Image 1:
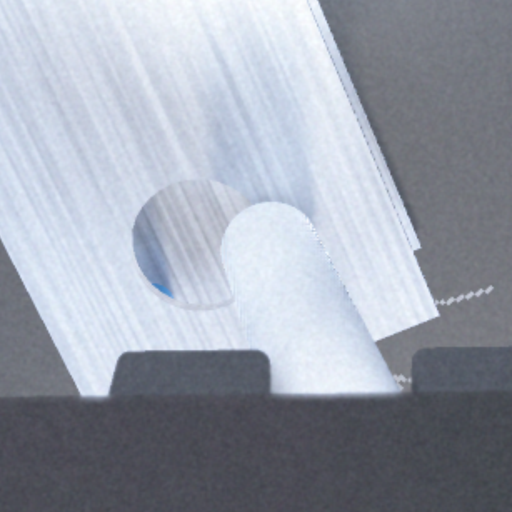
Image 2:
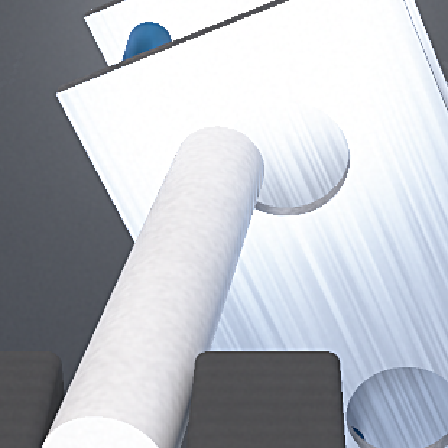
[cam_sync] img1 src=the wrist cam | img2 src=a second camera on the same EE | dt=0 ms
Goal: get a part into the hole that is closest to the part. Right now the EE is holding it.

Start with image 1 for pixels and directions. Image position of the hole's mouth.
[199, 246]
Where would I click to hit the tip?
[268, 246]
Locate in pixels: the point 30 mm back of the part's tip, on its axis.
[316, 360]
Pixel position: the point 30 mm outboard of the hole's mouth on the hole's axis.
[180, 361]
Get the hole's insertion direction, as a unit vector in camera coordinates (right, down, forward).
[0.01, -0.37, 0.93]
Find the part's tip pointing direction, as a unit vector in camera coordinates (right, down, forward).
[-0.12, -0.36, 0.93]
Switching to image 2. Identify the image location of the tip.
[221, 163]
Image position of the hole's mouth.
[286, 159]
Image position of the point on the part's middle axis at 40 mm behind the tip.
[131, 398]
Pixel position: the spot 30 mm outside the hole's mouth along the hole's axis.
[287, 320]
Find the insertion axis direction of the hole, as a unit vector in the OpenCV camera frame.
[0.00, -0.45, 0.89]
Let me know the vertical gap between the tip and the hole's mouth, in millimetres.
0.7 mm
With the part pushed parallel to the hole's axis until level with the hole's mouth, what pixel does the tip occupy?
[221, 160]
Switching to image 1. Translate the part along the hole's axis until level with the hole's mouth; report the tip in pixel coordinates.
[268, 244]
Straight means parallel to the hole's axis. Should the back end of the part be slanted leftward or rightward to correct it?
It should be slanted leftward.
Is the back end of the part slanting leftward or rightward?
It slants rightward.
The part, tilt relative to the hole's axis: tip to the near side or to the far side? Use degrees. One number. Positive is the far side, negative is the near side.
1.0
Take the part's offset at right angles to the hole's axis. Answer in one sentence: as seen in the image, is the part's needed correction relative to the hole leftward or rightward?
Its needed correction is leftward.
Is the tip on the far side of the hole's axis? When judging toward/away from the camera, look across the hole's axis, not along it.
no
